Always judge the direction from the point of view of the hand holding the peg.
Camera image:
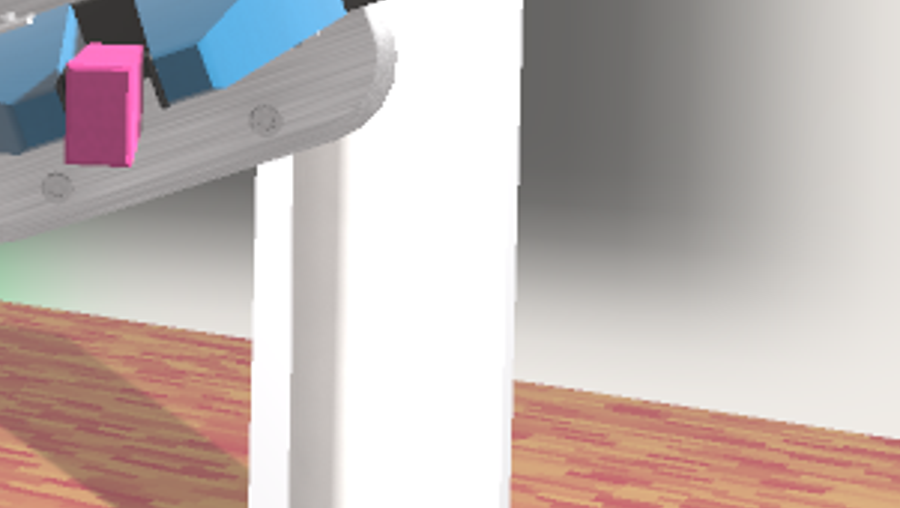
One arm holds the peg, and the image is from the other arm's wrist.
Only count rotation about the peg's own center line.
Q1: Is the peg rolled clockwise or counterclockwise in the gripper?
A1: counterclockwise

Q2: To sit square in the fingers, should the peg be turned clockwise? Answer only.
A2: yes
